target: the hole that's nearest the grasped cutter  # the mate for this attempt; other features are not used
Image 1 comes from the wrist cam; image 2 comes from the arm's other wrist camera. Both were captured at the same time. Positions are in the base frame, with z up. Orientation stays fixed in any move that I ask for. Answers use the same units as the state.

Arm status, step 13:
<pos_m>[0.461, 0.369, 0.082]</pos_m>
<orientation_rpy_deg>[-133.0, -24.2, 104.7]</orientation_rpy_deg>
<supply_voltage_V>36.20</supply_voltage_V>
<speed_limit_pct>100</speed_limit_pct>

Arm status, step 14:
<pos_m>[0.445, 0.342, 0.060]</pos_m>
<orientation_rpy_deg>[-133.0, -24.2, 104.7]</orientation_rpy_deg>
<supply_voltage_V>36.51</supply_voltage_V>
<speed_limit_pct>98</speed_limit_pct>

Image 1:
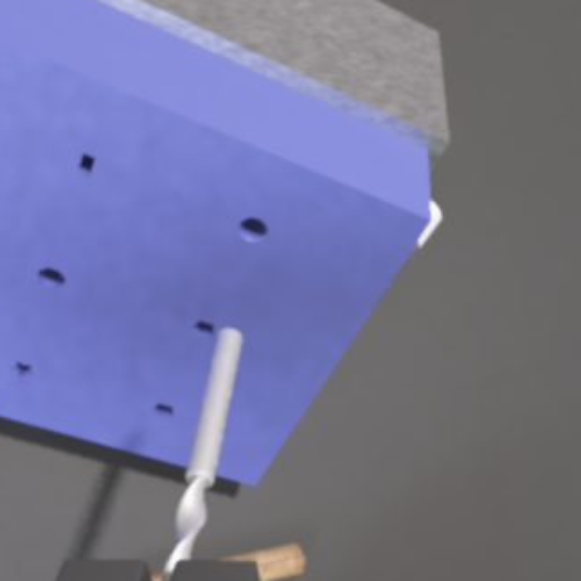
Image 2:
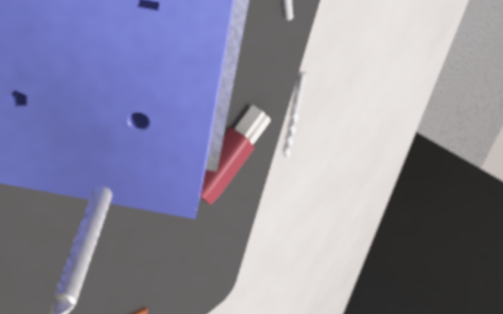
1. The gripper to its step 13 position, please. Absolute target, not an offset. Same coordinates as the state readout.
[0.461, 0.369, 0.082]
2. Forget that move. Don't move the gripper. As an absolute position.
[0.445, 0.342, 0.060]
